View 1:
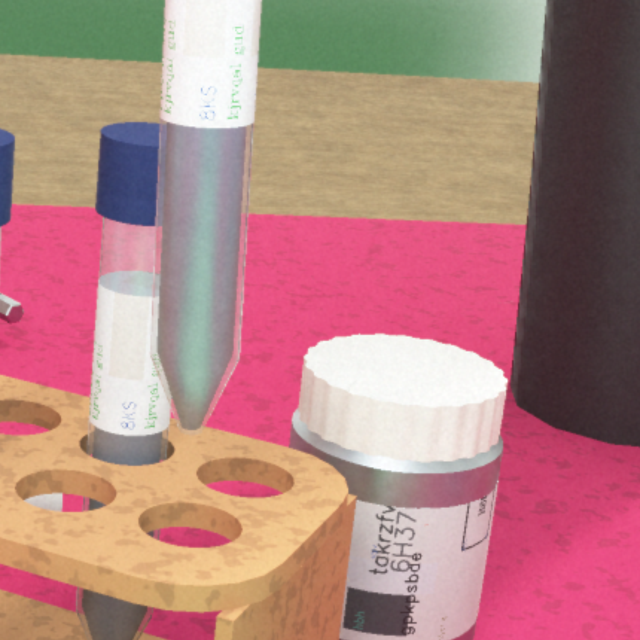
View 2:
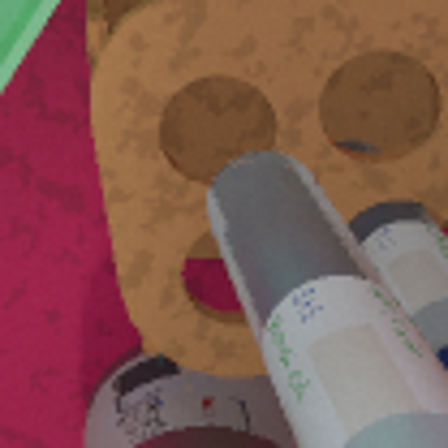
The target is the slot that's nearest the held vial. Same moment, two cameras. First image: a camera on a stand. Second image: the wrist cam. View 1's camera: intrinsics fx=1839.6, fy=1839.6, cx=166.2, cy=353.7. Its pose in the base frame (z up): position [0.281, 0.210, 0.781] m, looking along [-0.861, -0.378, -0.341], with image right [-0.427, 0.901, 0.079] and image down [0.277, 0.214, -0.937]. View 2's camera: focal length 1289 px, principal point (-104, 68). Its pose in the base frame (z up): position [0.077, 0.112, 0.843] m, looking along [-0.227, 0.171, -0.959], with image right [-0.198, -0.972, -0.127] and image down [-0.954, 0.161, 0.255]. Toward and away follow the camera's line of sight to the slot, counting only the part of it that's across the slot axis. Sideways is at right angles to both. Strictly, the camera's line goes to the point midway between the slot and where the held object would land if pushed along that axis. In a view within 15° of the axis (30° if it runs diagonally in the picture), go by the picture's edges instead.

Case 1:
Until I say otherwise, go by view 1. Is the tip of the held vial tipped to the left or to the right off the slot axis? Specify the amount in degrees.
Right, 2.0 degrees

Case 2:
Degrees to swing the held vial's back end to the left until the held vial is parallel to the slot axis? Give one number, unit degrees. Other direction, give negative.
-2.0

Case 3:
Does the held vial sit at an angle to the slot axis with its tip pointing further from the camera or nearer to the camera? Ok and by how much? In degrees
Nearer, 1.4 degrees

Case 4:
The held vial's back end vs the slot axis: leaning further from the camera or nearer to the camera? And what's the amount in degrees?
Further, 1.4 degrees

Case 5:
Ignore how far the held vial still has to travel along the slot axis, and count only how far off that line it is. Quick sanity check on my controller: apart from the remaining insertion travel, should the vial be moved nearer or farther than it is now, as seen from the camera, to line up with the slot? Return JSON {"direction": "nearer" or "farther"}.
{"direction": "nearer"}

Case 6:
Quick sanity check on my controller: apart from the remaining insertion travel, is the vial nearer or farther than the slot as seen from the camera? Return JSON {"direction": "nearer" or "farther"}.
{"direction": "farther"}
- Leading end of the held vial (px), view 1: (190, 431)
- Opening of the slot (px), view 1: (190, 524)
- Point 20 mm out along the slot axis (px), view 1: (200, 418)
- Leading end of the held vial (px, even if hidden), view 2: (245, 170)
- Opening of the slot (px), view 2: (217, 131)
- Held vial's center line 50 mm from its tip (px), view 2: (327, 324)
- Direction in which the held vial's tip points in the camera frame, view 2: [0.08, -0.26, 0.96]
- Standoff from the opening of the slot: 0.0169 m
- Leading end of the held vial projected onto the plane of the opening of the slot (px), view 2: (231, 135)
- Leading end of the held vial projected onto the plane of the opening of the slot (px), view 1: (182, 519)
